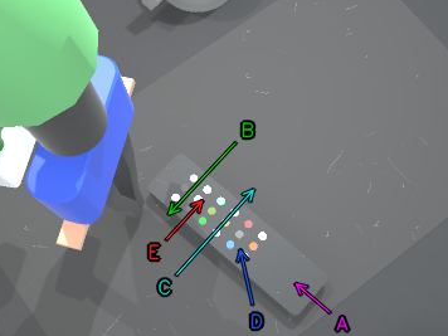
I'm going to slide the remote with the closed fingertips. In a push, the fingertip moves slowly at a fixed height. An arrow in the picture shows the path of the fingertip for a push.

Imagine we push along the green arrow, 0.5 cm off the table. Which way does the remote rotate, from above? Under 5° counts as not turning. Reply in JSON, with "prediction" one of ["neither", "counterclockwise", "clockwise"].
{"prediction": "counterclockwise"}
